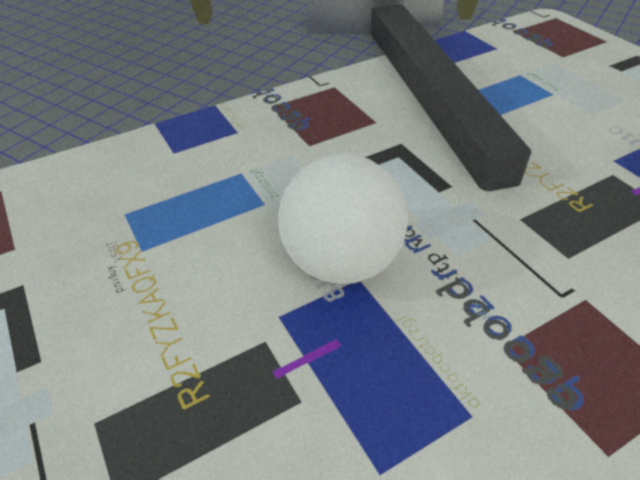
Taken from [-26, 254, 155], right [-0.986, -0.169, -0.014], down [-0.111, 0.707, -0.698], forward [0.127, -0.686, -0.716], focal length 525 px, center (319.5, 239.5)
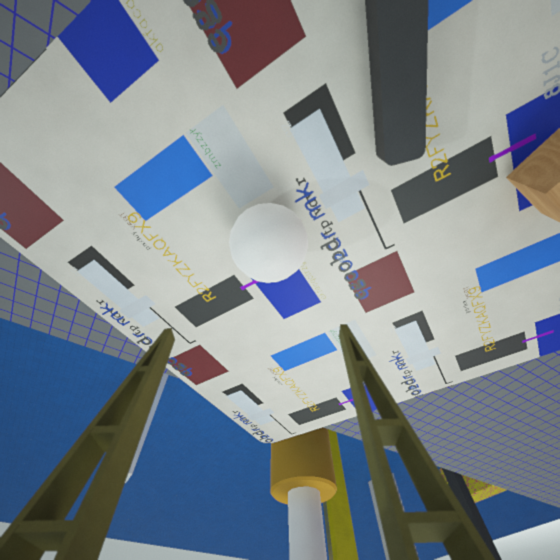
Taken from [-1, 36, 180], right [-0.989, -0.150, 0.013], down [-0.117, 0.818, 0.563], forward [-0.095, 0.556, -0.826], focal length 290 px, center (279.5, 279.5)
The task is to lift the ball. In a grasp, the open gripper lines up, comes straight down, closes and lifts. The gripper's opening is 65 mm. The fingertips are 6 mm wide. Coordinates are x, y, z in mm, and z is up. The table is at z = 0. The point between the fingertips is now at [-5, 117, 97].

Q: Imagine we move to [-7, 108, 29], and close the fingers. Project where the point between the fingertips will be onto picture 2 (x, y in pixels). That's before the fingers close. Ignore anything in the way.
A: [267, 234]

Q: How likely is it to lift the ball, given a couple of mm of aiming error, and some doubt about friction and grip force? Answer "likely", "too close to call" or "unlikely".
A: likely

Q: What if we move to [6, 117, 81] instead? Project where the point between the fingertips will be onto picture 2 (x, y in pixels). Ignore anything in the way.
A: [233, 302]

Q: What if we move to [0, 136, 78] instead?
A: [243, 331]

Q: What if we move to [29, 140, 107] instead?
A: [162, 381]

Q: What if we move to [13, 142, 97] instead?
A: [208, 369]

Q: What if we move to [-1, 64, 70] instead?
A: [262, 174]

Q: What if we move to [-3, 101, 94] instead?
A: [256, 293]

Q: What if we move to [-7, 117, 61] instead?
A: [263, 280]

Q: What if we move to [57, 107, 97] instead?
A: [83, 294]
